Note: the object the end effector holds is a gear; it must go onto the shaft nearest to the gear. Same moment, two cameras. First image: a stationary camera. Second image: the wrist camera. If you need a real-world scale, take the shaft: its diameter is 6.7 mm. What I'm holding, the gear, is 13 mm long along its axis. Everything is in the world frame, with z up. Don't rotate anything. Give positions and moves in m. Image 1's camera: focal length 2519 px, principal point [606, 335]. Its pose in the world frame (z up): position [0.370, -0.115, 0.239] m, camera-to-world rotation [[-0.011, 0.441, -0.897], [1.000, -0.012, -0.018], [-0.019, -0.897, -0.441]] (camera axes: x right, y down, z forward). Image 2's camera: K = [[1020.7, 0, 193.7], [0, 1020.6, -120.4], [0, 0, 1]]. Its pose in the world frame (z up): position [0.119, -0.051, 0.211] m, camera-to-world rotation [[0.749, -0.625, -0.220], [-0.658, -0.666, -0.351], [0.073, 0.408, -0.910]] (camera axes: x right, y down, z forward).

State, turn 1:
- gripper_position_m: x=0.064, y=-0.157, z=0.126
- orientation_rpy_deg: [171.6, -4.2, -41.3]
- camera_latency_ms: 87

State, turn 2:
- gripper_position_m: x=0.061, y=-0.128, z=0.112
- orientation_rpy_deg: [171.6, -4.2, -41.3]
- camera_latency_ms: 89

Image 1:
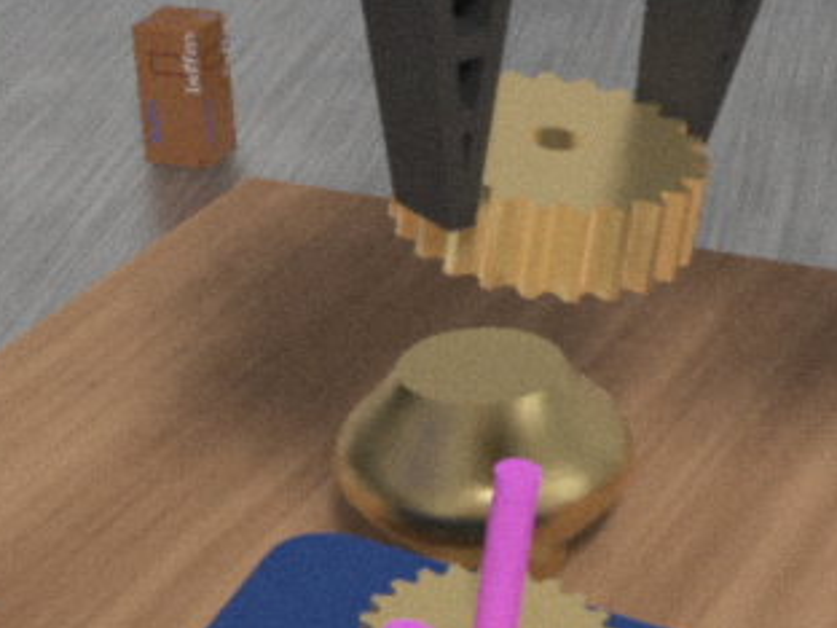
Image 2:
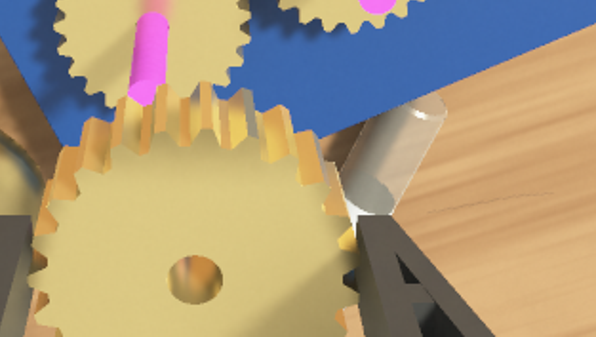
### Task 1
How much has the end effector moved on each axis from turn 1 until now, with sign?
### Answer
x=-0.003, y=0.029, z=-0.014
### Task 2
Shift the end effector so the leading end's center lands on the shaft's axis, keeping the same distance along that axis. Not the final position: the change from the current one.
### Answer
x=-0.010, y=0.002, z=0.000
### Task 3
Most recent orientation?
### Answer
[171.6, -4.2, -41.3]
